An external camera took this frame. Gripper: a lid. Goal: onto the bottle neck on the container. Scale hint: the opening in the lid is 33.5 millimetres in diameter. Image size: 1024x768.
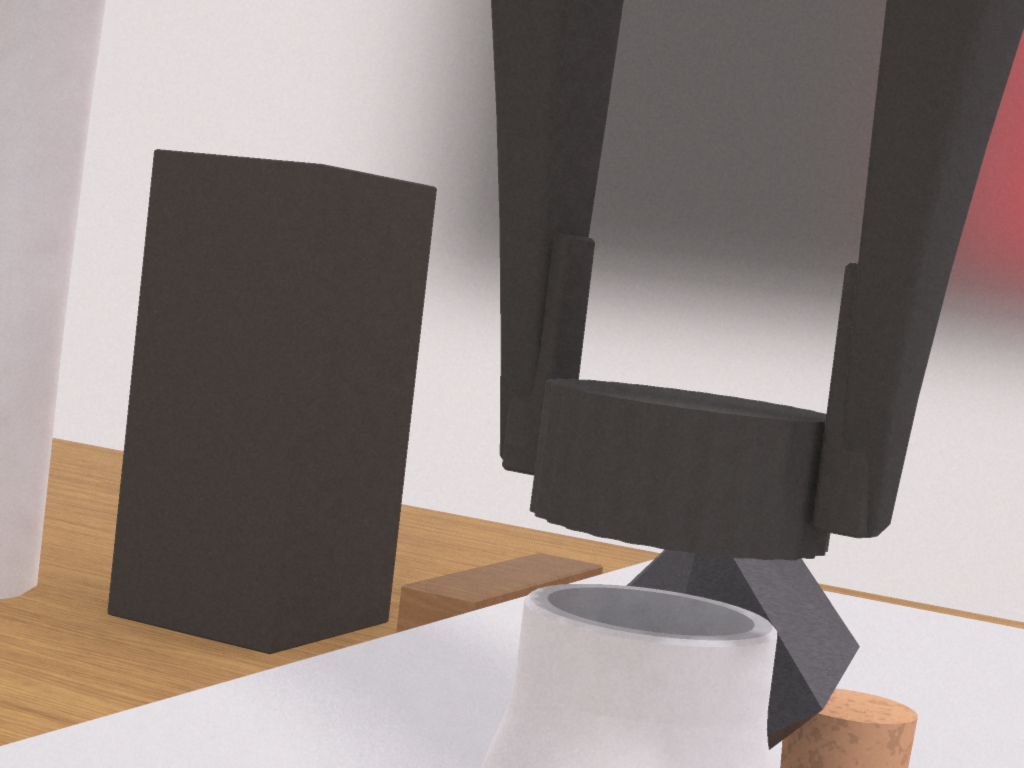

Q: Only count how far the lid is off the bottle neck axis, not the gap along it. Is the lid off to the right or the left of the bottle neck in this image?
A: The right
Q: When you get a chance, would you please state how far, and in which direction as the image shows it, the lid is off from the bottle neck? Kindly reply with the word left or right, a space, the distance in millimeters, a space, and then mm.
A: right 2.1 mm
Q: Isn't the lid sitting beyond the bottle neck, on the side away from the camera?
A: No
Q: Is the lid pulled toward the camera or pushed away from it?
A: pulled
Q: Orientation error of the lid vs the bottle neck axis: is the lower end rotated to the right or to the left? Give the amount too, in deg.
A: Left, 0.7 degrees
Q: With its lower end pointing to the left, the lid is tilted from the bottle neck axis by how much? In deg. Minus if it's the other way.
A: 0.7
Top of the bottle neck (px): (650, 610)
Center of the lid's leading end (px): (677, 528)
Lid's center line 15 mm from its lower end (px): (693, 413)
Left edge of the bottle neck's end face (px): (530, 594)
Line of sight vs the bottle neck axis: 79.1 degrees
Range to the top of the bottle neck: 21.9 cm
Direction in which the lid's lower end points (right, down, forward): [-0.13, 0.99, 0.07]
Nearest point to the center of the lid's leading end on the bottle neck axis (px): (661, 525)
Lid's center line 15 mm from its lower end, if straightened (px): (691, 413)
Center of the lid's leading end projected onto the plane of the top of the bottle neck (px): (666, 614)
